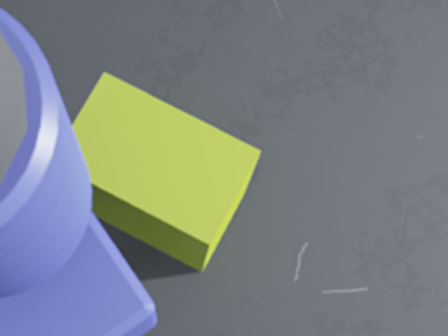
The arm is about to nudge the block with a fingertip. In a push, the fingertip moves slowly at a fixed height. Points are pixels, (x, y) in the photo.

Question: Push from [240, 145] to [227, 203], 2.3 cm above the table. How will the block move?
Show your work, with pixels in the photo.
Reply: In the photo, it goes mostly down.
The center of mass is at [157, 180]. Projected to the push's height, it's at [157, 188].
The push's line passes right of the center of mass.
Pushing down, right of the center of mass, turns it clockwise.
Answer: It slides, and turns clockwise by about 25° (seen from above).
